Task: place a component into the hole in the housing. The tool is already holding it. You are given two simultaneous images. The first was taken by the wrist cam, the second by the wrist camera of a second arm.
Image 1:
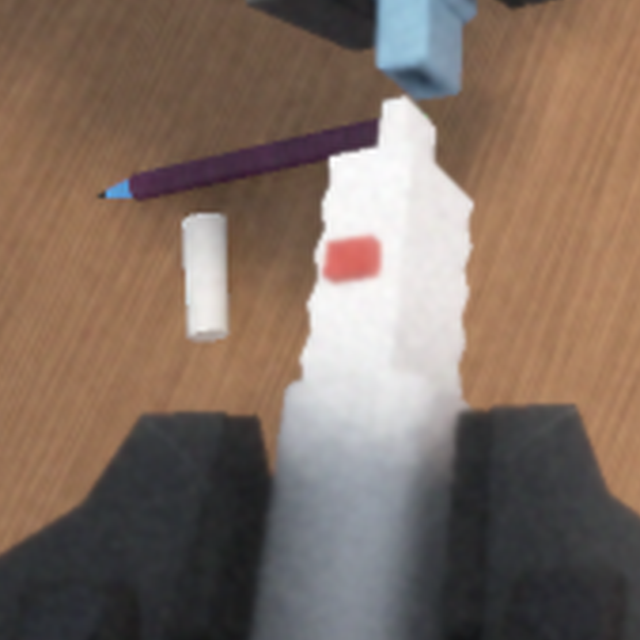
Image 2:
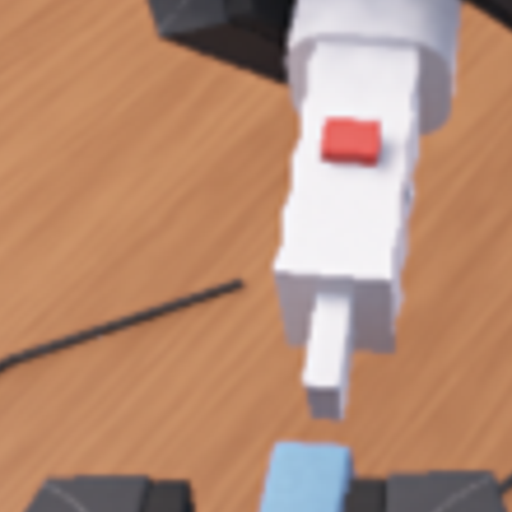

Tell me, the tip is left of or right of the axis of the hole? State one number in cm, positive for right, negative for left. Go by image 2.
-0.08
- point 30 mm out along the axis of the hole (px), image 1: [410, 411]
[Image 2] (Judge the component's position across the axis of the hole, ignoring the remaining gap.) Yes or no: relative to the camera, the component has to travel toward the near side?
No
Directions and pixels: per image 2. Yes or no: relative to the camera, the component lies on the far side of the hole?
No
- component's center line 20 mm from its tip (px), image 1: [389, 324]
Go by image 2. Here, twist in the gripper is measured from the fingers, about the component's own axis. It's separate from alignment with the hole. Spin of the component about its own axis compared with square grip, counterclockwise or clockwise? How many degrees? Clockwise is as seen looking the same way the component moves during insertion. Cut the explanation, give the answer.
22 degrees counterclockwise
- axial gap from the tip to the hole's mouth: 0.42 cm
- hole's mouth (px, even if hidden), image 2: [320, 476]
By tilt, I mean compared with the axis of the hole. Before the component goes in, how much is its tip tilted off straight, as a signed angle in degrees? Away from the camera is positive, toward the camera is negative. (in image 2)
+9°
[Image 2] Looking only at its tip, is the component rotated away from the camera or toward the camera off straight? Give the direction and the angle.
Away from the camera, 9°
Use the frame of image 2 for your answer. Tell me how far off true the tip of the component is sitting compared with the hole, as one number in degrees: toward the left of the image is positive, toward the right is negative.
-3°
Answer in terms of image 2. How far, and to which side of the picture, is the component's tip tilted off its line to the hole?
3° to the right
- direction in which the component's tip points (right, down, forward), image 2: [-0.06, 0.80, -0.60]
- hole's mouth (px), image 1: [419, 82]
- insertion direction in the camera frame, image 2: [-0.08, 0.69, -0.72]
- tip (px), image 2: [324, 403]
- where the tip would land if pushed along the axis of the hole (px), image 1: [411, 72]
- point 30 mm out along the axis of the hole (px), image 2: [384, 149]
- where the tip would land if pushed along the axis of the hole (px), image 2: [313, 457]
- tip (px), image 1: [410, 114]
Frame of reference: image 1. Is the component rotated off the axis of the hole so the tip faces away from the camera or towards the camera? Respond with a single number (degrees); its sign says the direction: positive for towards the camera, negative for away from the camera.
-9
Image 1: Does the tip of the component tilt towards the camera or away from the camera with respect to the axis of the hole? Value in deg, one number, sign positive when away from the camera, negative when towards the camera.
+9
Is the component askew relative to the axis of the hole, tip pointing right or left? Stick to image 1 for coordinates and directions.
right
